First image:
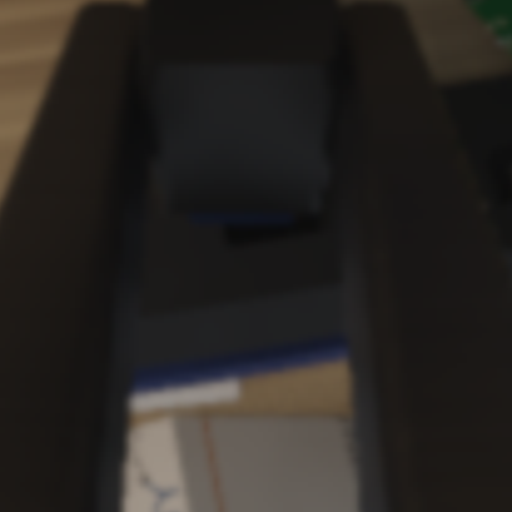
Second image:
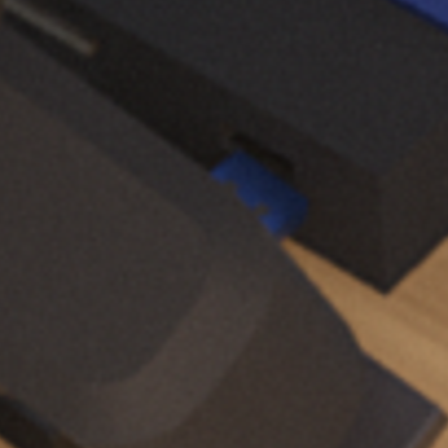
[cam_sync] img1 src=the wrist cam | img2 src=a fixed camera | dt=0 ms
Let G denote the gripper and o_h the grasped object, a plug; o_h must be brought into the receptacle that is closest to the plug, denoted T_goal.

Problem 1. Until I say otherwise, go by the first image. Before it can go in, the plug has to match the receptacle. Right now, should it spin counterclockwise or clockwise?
counterclockwise
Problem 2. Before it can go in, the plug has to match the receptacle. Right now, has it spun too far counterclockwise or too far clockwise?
clockwise
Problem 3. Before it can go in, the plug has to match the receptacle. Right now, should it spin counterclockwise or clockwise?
counterclockwise
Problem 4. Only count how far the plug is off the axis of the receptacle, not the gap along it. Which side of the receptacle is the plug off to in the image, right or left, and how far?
Left, 4.1 mm
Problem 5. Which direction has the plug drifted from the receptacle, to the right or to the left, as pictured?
It has drifted to the left.
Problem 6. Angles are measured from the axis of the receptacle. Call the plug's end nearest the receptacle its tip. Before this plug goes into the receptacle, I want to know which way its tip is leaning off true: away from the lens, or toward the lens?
Away from the lens
